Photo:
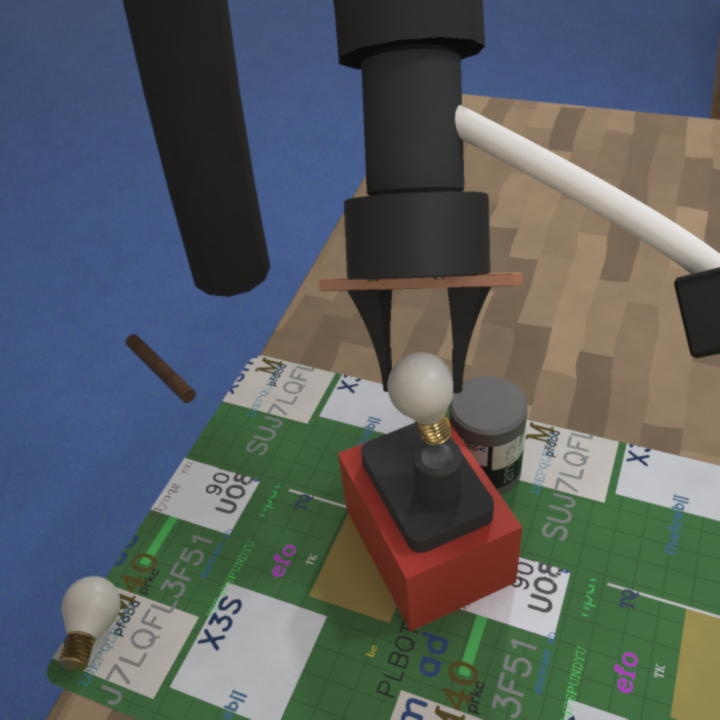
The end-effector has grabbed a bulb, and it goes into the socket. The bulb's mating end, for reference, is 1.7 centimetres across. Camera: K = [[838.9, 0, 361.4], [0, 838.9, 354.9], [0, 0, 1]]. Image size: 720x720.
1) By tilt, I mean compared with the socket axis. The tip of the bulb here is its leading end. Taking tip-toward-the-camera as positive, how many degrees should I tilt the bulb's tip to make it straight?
-2 degrees

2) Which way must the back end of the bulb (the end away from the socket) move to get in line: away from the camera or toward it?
Toward it

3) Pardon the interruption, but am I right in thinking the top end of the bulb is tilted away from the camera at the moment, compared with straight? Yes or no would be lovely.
Yes

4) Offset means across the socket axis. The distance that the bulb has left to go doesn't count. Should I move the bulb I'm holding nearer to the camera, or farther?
I should move it nearer.

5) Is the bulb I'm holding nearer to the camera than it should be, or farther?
It's farther than it should be.

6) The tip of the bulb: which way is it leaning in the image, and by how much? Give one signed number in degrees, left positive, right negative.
-11°

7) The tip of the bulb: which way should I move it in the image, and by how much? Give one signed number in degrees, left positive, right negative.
11°
